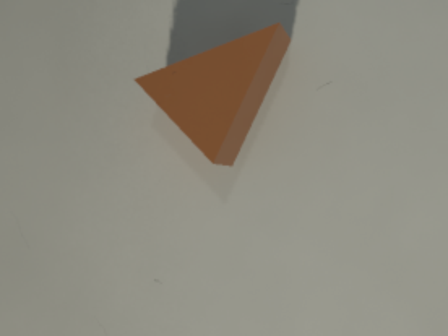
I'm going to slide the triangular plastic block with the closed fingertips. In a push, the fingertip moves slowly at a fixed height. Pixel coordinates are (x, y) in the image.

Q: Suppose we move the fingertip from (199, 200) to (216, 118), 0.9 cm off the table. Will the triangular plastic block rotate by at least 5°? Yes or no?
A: Yes
